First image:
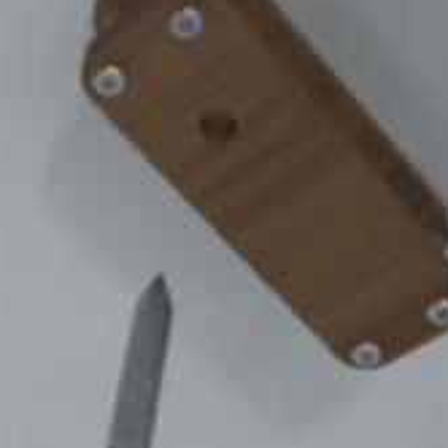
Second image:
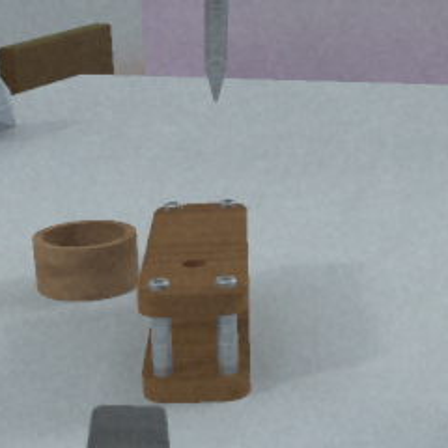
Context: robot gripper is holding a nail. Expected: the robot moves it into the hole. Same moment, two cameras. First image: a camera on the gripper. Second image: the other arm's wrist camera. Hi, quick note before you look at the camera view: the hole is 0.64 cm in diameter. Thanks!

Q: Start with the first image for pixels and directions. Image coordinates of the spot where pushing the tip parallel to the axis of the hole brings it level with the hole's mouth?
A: x=171, y=131
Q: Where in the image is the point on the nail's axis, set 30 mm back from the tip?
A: x=134, y=417
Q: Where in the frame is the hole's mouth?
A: x=218, y=126
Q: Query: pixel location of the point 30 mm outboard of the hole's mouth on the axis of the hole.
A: x=216, y=228
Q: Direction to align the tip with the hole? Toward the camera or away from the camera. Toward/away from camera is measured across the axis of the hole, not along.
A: toward
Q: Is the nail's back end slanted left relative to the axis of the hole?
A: yes
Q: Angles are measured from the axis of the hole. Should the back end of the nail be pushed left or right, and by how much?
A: Right, 4°
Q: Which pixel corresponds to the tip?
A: x=160, y=275
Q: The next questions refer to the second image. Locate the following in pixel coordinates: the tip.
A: x=215, y=101
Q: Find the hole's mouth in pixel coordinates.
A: x=193, y=263
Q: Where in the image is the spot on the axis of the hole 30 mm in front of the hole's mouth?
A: x=189, y=143
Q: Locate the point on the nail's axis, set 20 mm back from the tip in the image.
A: x=216, y=11
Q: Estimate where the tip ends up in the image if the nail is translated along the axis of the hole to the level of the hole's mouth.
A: x=220, y=267
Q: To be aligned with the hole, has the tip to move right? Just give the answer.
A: no
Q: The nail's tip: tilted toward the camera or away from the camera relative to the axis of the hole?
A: away
